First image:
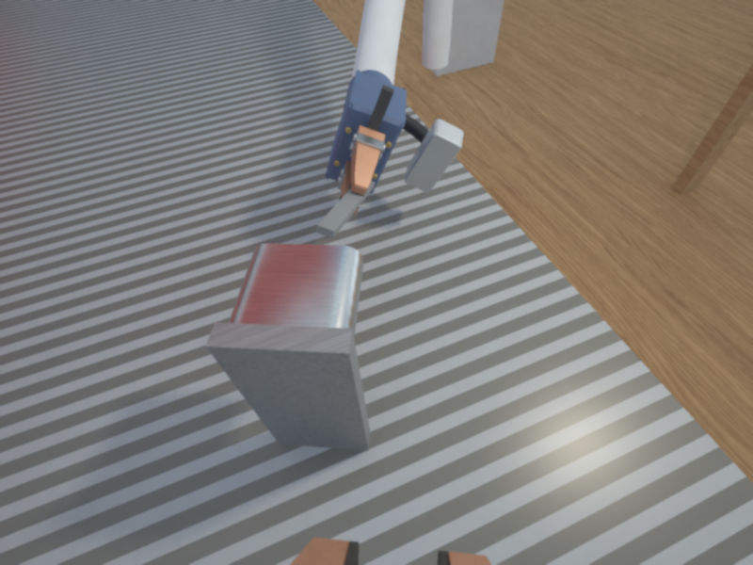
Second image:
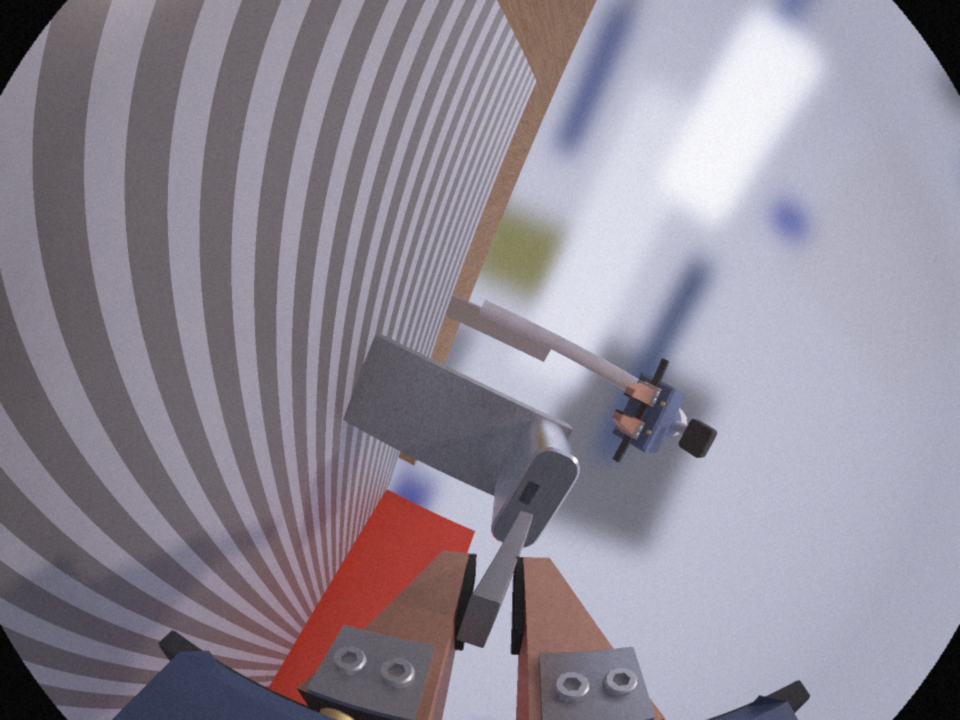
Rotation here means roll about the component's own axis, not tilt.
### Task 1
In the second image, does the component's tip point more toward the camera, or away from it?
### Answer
away
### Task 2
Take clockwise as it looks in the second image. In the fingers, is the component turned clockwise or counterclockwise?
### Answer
clockwise
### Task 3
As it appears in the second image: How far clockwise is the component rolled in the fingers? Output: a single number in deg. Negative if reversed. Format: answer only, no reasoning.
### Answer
+11
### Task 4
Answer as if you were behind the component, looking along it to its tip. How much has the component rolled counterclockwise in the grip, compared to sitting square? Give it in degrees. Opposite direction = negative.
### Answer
-11
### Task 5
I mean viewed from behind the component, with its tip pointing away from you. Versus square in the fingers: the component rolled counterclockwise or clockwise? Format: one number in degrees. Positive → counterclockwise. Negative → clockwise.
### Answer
-11
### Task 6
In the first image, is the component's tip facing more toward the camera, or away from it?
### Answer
toward
